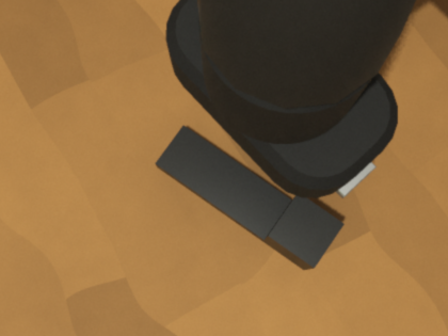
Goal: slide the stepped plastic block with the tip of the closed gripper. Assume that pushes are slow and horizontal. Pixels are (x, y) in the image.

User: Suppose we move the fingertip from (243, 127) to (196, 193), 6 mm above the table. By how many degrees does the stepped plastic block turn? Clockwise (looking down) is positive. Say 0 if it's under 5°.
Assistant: -31
